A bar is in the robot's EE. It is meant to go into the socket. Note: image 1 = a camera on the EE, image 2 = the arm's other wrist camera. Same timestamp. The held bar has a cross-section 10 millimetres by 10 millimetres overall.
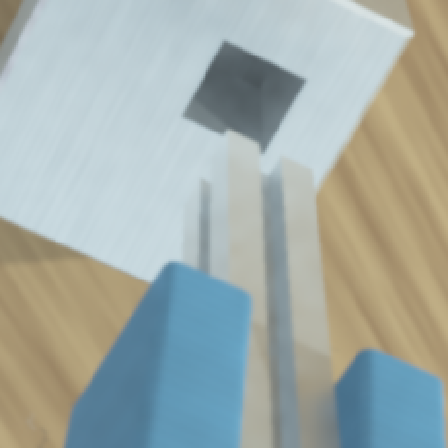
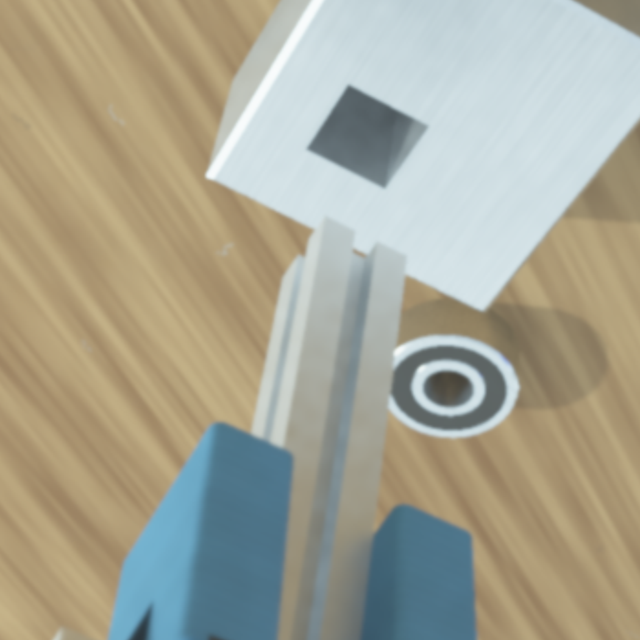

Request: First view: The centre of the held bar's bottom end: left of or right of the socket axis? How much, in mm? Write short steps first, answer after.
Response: Tip at x=248, y=187, socket at x=244, y=98
Gap along the axis ≈ 23.8 mm
Pushed straight in, it lands at x=245, y=96
Its miss has a component of 1.1 px right
Scale that way ≈ 8.57 px/mm
Offset = 1.1 / 8.57 = 0.1 mm
Answer: right, 0.1 mm
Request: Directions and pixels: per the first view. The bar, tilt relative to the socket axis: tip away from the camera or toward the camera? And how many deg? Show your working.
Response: Tip at x=248, y=187
30 mm back along its center line: x=252, y=335
If it were straight, that would be at x=253, y=334
The difference has a component of 1.3 px away from the camera
At about 9.47 px/mm, that's 1.3 / 9.47 = 0.1 mm
Its tail end leans asin(0.1 / 30) = 0° that way
Answer: 0°
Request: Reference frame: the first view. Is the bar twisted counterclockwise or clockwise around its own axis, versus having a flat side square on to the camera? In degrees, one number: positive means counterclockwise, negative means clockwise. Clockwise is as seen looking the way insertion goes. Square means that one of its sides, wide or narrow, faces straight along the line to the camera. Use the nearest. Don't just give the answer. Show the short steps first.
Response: Across its tip, its midline runs from x=205, y=167 to x=289, y=206
Square to the camera, that would run from x=200, y=188 to x=295, y=186
So it's rolled about 29° clockwise
Answer: -29
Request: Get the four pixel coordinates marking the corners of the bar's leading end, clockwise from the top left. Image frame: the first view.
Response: x=227, y=129, x=312, y=169, x=267, y=243, x=184, y=205
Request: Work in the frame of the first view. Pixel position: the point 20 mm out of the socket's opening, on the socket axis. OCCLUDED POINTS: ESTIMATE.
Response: x=246, y=172
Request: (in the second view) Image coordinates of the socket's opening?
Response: x=367, y=137
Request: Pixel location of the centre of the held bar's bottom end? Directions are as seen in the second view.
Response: x=344, y=266
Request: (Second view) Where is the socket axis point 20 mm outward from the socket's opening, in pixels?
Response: x=349, y=243
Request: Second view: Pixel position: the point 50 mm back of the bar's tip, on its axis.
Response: x=285, y=628
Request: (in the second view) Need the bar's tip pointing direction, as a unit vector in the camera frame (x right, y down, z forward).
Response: [0.09, -0.67, 0.73]
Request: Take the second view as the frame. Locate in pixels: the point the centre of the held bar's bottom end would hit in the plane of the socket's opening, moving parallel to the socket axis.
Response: x=366, y=139
